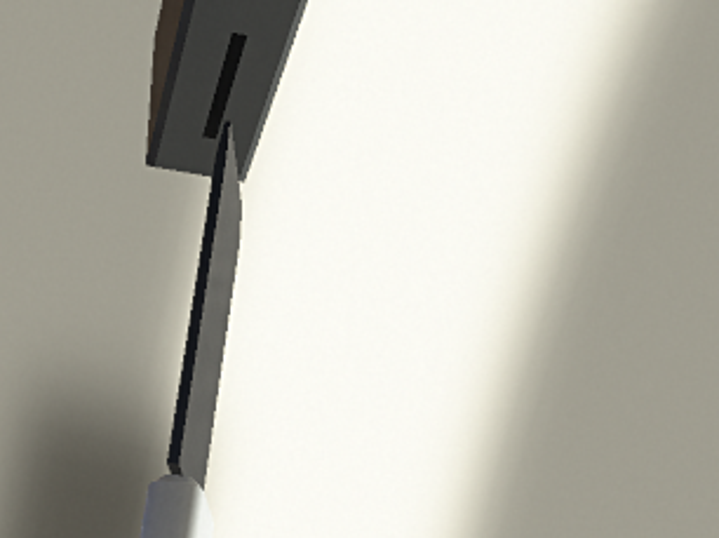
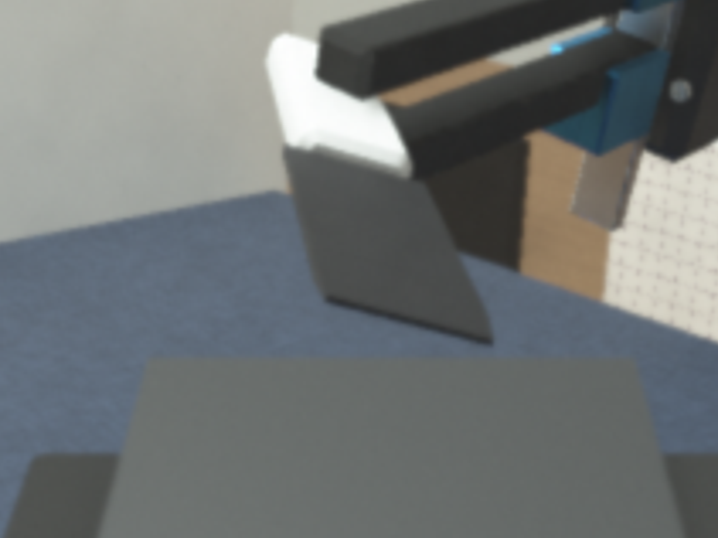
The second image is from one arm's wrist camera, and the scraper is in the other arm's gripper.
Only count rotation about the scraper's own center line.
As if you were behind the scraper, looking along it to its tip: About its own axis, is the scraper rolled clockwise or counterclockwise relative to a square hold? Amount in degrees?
10 degrees counterclockwise
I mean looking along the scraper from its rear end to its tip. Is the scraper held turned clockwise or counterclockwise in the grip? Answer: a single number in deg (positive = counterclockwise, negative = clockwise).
10
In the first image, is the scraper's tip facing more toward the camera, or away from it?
away
